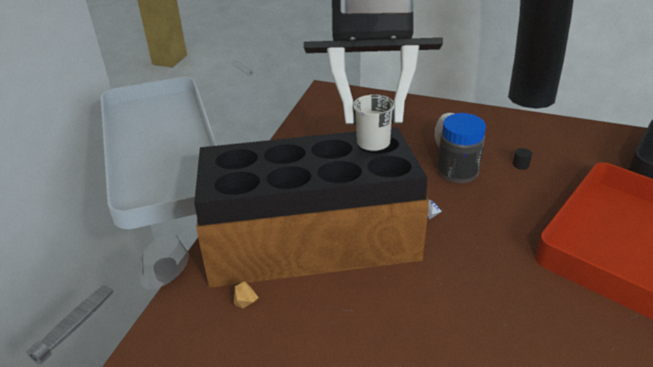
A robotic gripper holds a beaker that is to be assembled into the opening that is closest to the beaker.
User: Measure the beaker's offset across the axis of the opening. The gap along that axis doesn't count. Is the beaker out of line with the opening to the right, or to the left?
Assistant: left

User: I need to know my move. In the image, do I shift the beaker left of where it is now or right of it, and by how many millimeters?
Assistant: Right of it, 4 mm

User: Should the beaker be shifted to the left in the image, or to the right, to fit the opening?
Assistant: It should be shifted to the right.

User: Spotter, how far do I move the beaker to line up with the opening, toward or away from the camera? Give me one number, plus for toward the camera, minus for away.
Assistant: -4 mm

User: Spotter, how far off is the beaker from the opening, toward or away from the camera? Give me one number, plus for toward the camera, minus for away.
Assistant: +4 mm

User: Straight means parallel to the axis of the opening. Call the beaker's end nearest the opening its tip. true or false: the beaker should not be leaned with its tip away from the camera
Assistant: true

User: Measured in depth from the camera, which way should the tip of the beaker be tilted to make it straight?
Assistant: Toward the camera
